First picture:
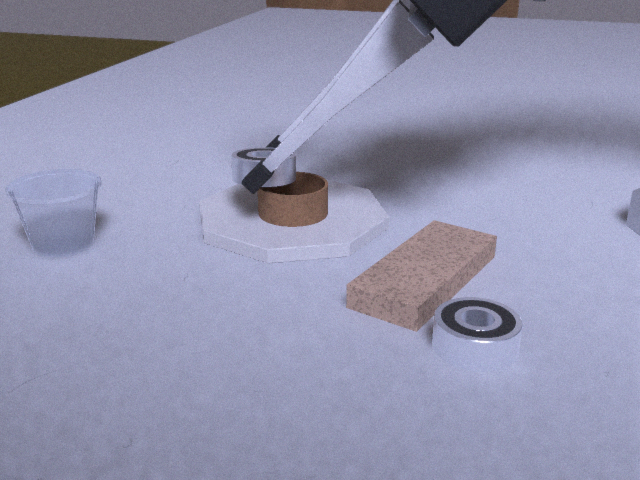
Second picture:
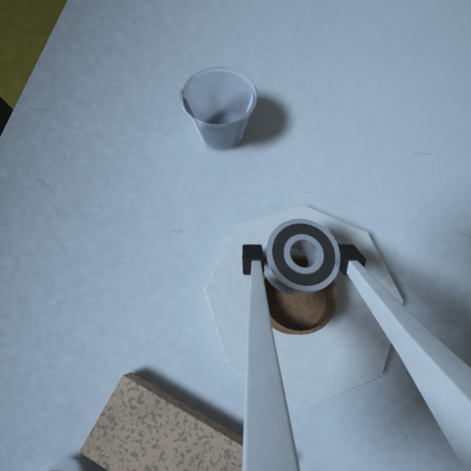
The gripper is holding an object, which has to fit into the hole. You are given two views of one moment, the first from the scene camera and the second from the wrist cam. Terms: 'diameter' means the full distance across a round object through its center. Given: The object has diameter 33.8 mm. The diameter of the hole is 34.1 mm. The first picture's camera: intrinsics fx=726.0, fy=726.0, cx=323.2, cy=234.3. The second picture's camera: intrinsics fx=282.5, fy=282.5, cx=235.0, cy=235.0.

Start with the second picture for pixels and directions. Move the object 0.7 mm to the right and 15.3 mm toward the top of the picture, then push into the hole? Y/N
No. That move goes the wrong way. Swing the object's tail end 6 degrees to the left, pivoting on its leading end. Shift the object 0.7 mm to the right and 15.3 mm toward the bottom of the picture. Then slide it straight in.
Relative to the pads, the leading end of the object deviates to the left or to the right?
Left
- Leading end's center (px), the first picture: (264, 178)
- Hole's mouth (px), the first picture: (292, 183)
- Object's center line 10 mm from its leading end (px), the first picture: (263, 160)
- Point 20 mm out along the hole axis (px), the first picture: (292, 147)
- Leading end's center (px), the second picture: (295, 260)
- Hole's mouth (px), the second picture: (298, 293)
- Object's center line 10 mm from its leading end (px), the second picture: (301, 255)
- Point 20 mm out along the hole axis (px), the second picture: (308, 286)
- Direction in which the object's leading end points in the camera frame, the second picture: [-0.10, 0.33, 0.94]
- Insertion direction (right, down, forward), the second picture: [0.00, 0.33, 0.95]
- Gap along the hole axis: 2.1 mm
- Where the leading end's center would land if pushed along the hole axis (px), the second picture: (294, 261)
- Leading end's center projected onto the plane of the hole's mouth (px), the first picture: (264, 182)
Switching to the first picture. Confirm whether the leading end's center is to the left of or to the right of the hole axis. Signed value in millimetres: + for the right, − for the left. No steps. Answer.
-15.1
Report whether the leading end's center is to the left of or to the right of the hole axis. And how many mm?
Left, 15.1 mm
